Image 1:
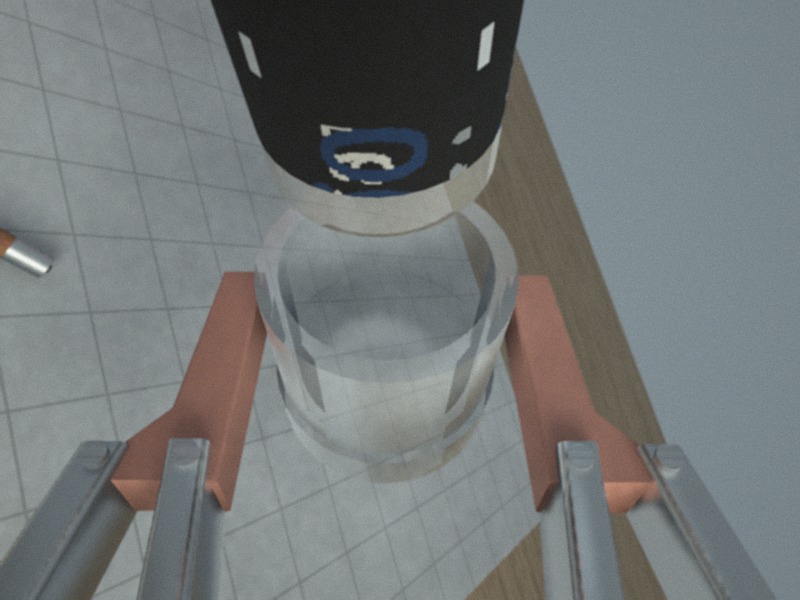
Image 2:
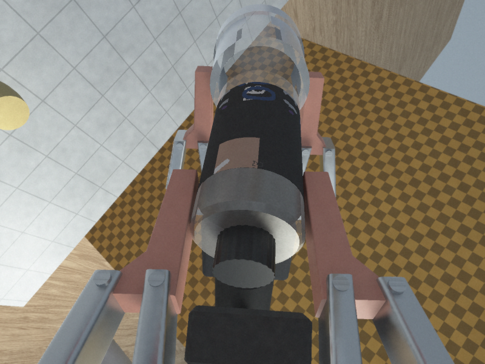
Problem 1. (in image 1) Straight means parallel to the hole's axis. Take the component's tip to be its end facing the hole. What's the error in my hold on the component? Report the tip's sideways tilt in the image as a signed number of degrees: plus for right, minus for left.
3°

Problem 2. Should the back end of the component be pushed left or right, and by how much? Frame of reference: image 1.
Right, 3°

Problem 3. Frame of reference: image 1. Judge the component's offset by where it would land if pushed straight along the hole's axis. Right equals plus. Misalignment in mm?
-1.0 mm

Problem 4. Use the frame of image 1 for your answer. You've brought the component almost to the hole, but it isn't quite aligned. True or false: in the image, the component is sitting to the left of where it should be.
True

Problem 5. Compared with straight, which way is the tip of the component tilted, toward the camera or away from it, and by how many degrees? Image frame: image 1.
Away from the camera, 7°

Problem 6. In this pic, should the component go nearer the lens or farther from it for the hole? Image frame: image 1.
Nearer

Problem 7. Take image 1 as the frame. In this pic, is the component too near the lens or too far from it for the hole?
Too far

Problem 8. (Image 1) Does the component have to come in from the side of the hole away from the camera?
Yes
